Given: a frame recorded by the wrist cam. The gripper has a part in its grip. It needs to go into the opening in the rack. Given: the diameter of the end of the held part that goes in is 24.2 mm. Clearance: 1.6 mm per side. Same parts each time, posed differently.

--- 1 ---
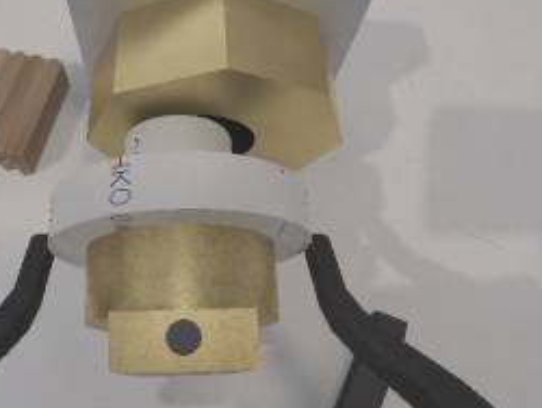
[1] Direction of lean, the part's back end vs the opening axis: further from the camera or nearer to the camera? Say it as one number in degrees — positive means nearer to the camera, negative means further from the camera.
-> 1
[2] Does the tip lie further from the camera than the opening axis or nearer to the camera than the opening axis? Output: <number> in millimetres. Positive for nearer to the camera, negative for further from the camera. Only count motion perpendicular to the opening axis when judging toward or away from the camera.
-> 6.1
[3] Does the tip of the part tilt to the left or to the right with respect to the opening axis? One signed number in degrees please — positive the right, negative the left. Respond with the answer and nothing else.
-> -1
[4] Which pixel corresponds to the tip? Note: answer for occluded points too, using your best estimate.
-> (177, 139)
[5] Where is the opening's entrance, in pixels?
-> (198, 142)
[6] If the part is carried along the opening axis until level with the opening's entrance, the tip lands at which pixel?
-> (177, 130)

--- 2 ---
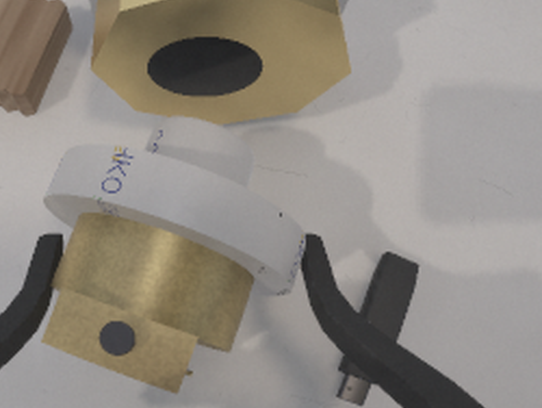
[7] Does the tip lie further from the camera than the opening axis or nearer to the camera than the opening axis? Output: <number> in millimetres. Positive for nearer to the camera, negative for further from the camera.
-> -2.2
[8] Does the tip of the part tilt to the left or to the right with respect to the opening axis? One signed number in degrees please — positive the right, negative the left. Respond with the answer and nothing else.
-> 19
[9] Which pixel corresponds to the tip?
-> (205, 143)
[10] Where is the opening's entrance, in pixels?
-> (205, 69)
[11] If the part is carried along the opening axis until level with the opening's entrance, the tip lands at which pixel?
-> (203, 74)

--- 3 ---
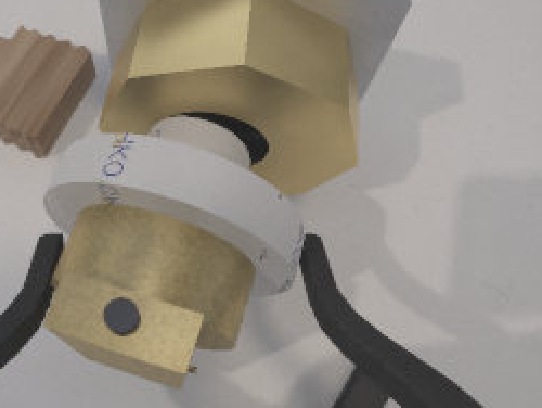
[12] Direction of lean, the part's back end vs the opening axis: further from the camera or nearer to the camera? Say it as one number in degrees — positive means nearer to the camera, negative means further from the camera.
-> 2
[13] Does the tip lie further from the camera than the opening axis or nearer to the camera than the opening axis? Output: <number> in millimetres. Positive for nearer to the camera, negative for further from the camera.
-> 1.5
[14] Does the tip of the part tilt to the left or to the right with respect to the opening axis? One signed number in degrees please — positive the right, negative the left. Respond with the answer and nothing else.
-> 9
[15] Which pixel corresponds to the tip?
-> (200, 146)
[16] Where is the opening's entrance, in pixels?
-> (210, 143)
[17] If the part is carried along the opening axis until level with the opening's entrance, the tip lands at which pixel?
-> (201, 139)

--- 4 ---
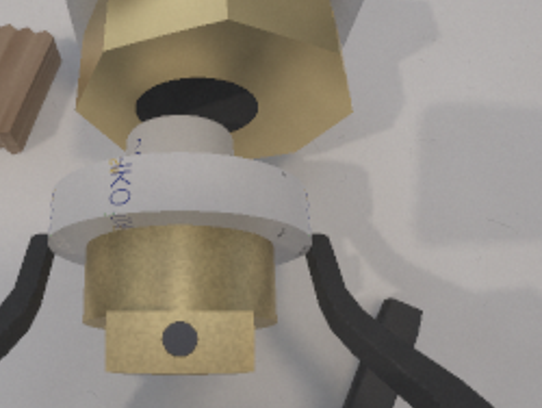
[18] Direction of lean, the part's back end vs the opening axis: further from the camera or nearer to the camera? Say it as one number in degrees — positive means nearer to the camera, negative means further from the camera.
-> 0
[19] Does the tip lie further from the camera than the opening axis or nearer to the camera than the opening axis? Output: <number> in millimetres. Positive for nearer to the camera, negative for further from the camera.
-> -5.8
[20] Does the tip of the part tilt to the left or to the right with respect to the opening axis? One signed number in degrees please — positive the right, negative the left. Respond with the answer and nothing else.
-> 0
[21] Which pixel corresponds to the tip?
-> (179, 139)
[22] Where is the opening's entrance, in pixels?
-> (196, 110)
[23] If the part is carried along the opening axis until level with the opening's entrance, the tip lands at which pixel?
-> (179, 123)
